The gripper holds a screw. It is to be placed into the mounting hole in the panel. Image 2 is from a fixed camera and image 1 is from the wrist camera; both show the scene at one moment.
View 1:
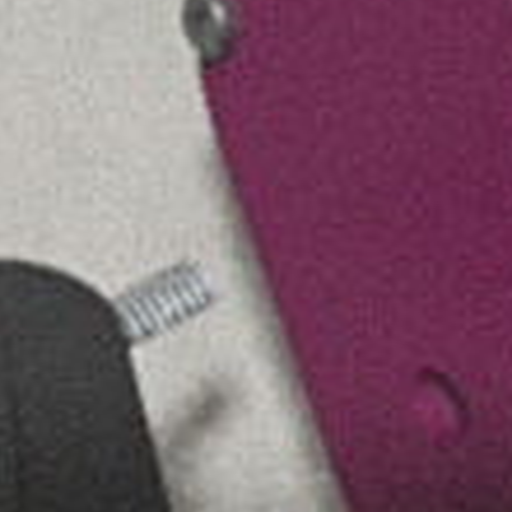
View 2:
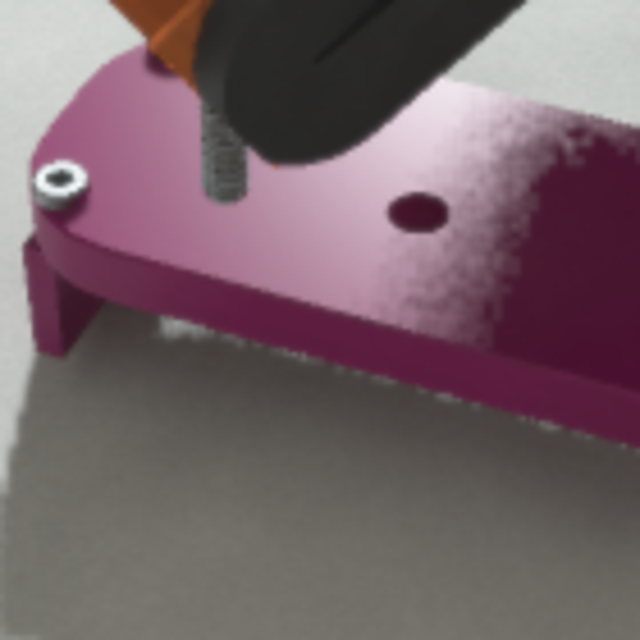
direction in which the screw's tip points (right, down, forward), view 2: [-0.06, 0.63, 0.78]
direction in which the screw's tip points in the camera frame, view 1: [0.86, -0.44, 0.25]
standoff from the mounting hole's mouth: 7 mm
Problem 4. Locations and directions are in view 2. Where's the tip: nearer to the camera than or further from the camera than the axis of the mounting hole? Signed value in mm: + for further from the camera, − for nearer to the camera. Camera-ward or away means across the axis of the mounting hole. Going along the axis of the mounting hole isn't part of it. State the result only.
-5
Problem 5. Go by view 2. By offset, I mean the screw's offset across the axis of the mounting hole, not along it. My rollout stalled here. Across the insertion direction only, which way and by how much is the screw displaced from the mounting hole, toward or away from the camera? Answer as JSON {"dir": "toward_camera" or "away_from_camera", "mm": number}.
{"dir": "toward_camera", "mm": 5}
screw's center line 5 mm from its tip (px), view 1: (142, 311)
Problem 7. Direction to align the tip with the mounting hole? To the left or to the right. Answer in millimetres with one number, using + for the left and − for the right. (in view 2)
-16
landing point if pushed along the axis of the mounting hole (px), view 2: (229, 253)
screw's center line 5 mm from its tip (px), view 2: (225, 148)
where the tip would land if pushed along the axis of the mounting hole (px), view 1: (280, 248)
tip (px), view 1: (201, 280)
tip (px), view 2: (225, 188)
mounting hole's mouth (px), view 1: (438, 407)
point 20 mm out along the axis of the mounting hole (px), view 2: (420, 25)
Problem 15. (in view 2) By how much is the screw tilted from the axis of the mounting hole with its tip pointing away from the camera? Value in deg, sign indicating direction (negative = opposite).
10
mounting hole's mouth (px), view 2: (418, 212)
